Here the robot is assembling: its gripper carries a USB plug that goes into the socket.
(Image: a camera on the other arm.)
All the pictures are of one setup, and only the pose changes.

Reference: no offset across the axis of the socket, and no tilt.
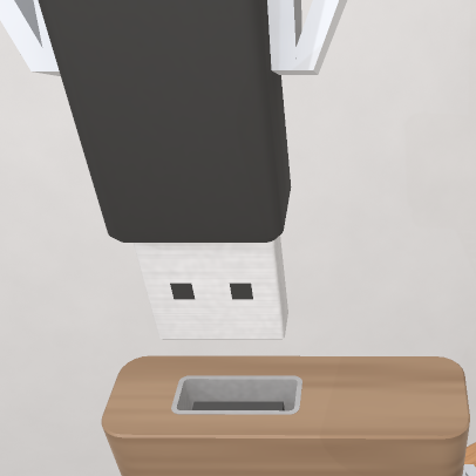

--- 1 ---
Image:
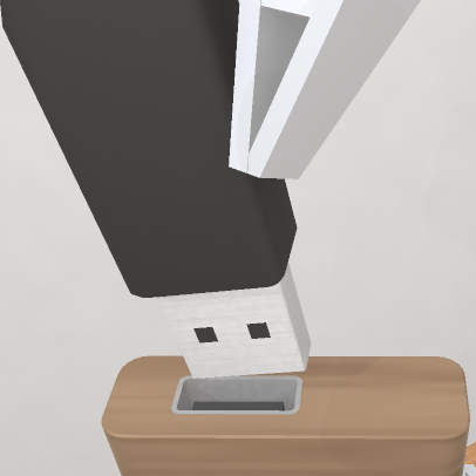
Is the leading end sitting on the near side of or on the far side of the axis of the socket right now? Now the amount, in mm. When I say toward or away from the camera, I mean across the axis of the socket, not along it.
0 mm

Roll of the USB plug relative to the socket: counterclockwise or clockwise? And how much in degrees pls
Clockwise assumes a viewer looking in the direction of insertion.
Clockwise, 4 degrees

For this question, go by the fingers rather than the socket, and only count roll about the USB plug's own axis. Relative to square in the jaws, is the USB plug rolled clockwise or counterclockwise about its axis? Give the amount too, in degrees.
Counterclockwise, 32 degrees

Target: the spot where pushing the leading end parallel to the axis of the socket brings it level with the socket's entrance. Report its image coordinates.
[257, 389]

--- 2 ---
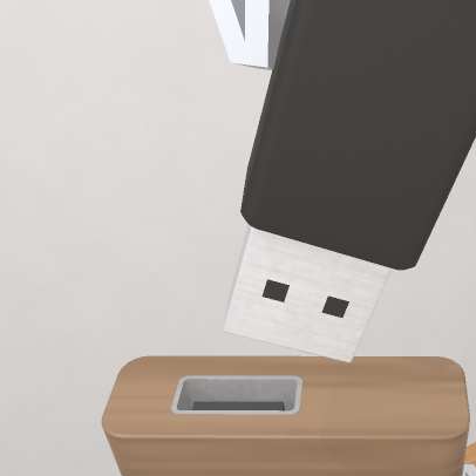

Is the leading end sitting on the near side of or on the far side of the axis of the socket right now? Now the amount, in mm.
Near side, 5 mm

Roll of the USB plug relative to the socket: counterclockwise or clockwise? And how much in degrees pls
Counterclockwise, 3 degrees

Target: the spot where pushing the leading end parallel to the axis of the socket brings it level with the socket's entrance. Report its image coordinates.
[297, 416]

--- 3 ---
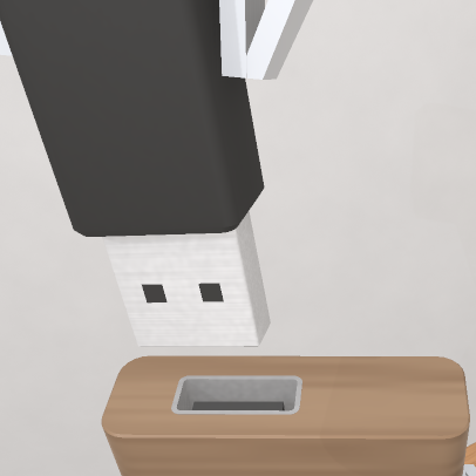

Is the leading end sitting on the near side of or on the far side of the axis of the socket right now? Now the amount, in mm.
Near side, 1 mm

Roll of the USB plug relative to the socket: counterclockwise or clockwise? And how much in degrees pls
Clockwise, 7 degrees

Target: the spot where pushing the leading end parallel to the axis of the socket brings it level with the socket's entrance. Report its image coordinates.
[220, 407]

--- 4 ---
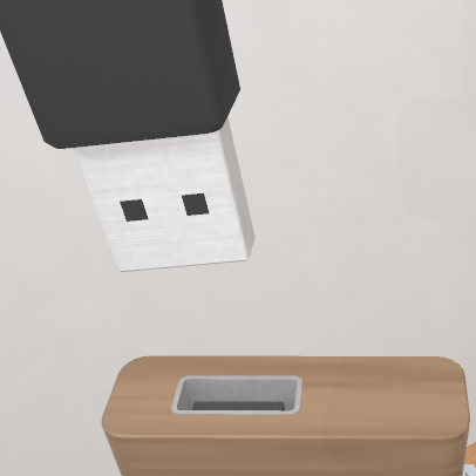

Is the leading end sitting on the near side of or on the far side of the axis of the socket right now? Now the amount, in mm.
Far side, 2 mm

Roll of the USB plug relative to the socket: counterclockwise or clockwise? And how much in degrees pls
0 degrees

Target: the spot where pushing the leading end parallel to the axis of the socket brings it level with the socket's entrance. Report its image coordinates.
[216, 387]

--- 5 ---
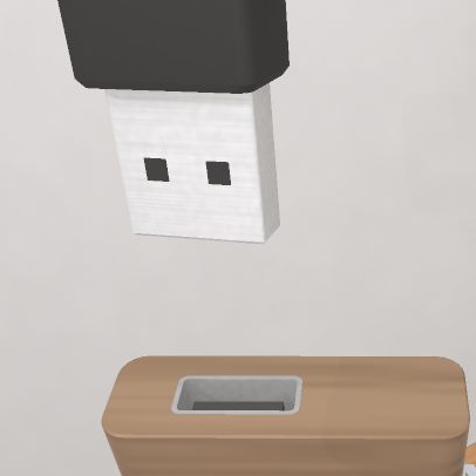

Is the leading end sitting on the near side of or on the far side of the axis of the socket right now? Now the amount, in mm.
0 mm

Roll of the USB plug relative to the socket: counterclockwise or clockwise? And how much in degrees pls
Clockwise, 11 degrees

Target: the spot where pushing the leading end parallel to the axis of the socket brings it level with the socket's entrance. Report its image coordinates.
[238, 394]

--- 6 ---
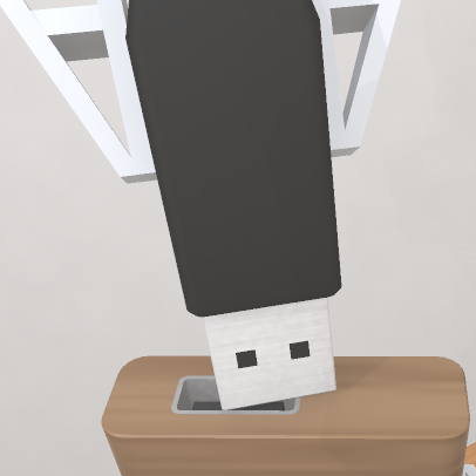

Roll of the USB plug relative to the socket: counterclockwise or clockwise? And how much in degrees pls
Counterclockwise, 15 degrees

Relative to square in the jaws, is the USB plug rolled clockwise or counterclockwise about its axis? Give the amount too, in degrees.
0 degrees

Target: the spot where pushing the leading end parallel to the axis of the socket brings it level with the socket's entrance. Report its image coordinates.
[278, 393]

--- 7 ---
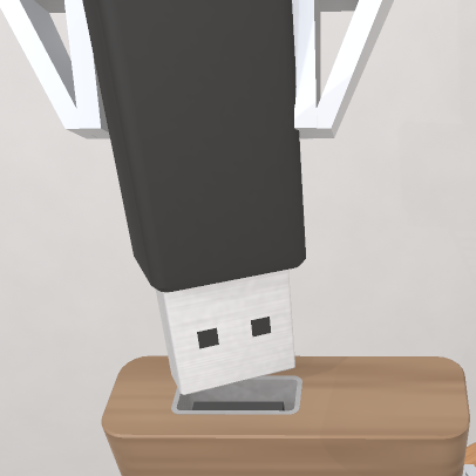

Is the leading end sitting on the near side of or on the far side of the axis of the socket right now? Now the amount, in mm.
0 mm

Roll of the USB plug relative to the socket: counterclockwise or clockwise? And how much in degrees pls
Counterclockwise, 27 degrees

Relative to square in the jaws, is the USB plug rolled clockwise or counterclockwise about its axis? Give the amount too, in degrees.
Counterclockwise, 27 degrees

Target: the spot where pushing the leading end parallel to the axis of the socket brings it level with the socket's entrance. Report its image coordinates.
[238, 395]
